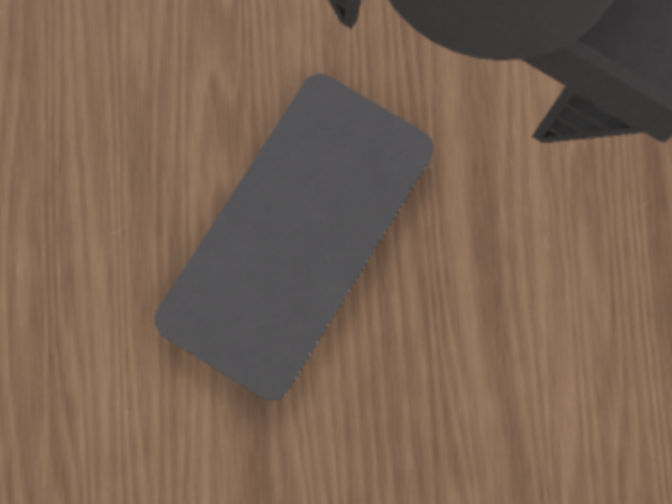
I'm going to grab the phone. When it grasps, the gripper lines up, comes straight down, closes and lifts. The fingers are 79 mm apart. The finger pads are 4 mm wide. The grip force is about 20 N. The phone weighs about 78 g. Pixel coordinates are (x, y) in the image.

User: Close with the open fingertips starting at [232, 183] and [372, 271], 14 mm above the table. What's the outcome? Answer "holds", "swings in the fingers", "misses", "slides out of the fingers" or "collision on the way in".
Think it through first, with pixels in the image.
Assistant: Way in: clear.
Between the pads: nothing. They close 5 mm short of it.
Answer: misses
